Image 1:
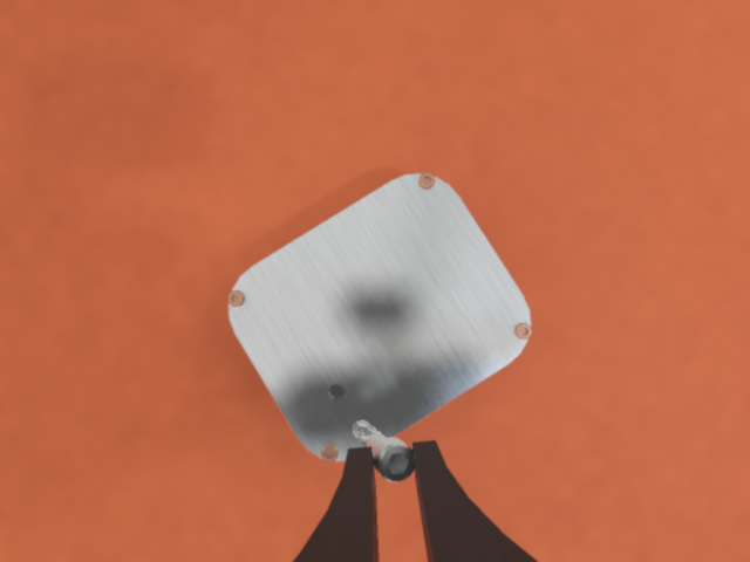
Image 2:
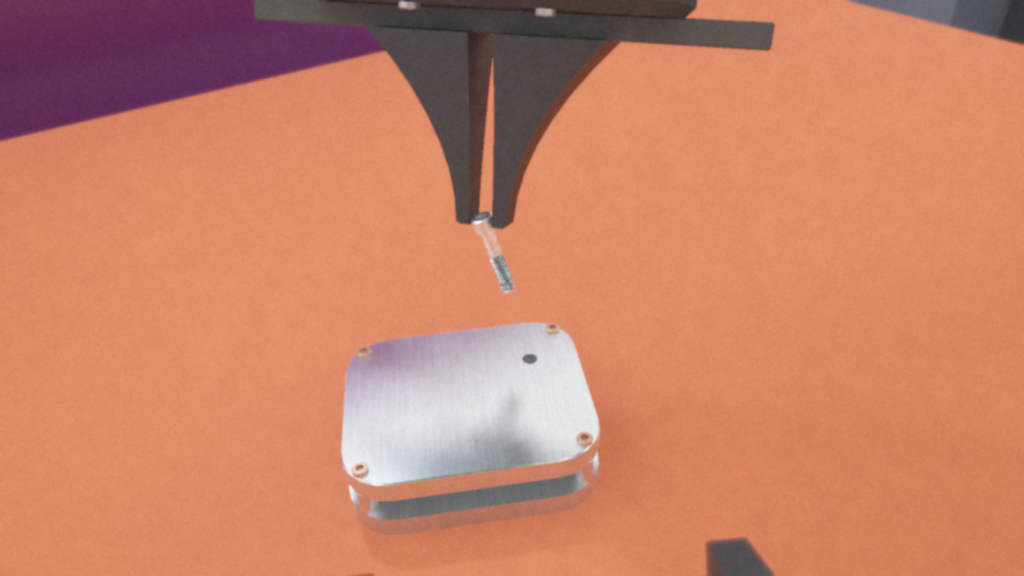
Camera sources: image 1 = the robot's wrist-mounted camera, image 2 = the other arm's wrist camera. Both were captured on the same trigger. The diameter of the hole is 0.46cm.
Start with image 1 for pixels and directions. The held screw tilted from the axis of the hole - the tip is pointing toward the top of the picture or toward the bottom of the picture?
Down
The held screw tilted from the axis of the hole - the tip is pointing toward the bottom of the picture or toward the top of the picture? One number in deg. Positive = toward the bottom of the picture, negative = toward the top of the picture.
+2
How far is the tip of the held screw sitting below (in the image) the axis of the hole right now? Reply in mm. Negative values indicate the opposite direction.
+3.5
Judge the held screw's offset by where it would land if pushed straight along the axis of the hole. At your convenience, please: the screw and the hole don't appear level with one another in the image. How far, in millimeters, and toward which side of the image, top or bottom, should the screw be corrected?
Toward the top, 3.5 mm
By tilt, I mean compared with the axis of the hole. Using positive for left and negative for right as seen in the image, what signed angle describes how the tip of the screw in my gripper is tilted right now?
16°
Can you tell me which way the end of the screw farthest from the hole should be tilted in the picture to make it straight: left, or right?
Left
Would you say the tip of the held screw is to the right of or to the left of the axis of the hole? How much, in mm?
Right, 7.4 mm
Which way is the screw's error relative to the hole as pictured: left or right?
Right
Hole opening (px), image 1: (335, 393)
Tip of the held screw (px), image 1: (361, 429)
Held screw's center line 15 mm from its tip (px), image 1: (381, 448)
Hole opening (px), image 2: (529, 358)
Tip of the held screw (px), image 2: (508, 288)
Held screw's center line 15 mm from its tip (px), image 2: (491, 244)
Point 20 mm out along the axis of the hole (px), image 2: (527, 305)
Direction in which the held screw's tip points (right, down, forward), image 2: [0.31, 0.81, 0.50]
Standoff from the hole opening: 21.6 mm
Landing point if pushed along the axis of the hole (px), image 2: (512, 345)
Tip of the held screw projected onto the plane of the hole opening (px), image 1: (364, 407)
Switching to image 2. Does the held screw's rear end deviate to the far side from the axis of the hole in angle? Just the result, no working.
Yes
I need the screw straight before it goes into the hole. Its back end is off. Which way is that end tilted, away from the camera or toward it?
Away from the camera.
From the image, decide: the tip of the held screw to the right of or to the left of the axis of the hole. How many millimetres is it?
Left, 5.2 mm
